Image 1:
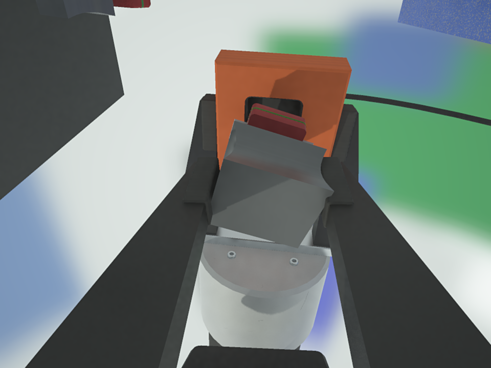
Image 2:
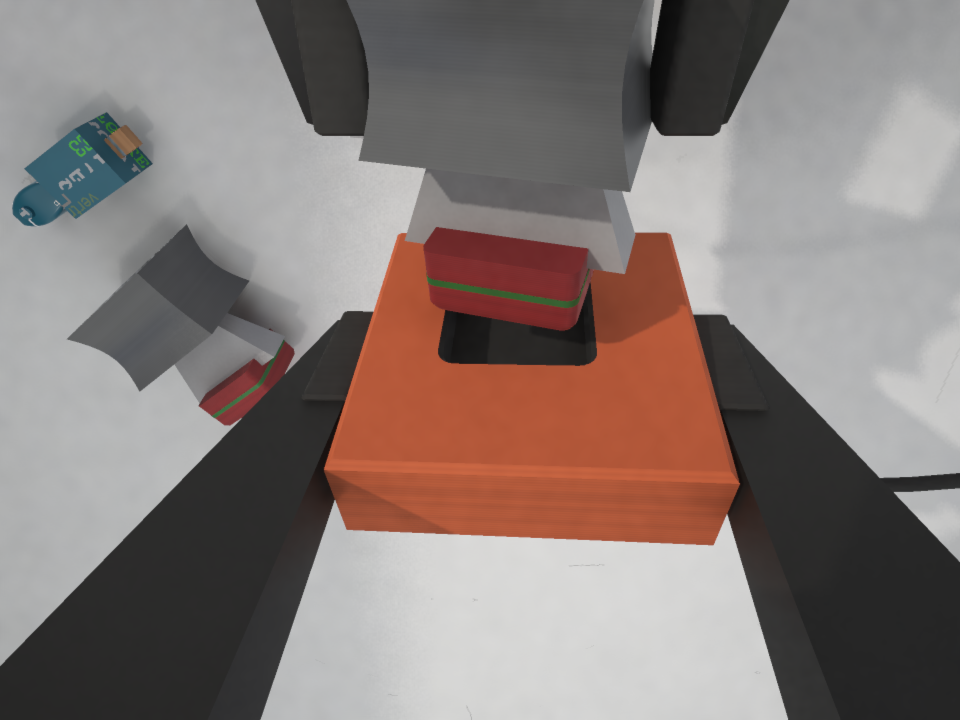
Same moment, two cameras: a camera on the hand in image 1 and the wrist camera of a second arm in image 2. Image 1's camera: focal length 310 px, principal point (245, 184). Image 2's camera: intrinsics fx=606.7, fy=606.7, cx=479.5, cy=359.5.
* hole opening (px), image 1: (271, 124)
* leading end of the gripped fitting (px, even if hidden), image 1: (271, 132)
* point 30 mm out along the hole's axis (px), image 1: (267, 164)
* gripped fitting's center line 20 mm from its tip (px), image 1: (268, 159)
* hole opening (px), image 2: (518, 312)
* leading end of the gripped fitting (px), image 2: (519, 277)
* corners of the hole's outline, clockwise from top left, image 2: (456, 271), (585, 271), (593, 362), (440, 360)
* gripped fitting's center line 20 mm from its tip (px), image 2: (518, 155)
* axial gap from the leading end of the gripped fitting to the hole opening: 7.1 mm
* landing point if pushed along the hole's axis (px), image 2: (519, 312)
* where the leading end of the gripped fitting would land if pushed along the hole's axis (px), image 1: (272, 124)
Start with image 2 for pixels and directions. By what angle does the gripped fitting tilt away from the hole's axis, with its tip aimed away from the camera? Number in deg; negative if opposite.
0
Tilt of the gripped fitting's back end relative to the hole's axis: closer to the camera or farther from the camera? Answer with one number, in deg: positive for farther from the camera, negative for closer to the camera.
0
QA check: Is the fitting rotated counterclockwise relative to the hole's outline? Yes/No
No
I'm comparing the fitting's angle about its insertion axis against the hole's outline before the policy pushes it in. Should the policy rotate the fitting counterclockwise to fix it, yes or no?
Yes.
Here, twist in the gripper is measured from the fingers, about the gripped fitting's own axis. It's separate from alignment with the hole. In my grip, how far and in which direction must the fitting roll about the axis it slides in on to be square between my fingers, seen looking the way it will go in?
18° counterclockwise
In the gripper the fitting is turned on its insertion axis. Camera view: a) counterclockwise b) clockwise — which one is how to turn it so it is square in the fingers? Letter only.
a
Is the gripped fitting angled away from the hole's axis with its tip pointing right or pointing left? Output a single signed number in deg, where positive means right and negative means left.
0
